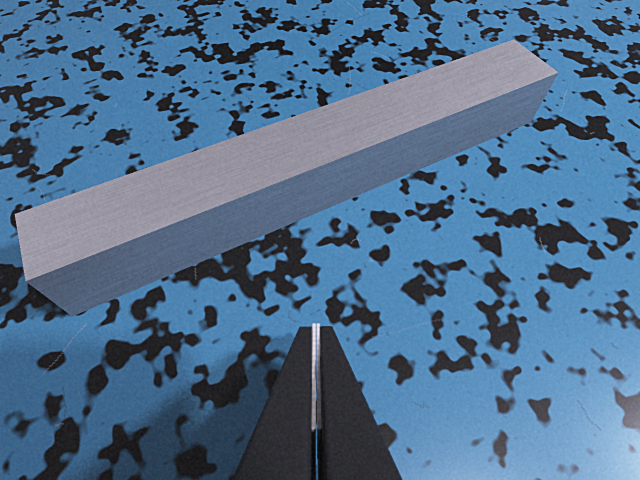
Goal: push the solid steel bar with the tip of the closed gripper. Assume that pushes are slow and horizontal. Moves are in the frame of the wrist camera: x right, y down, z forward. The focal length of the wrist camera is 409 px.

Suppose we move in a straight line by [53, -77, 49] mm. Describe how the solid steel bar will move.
It slides, and turns counterclockwise by about 10° (seen from above).

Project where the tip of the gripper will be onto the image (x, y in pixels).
[462, 104]

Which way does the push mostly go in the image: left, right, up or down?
up
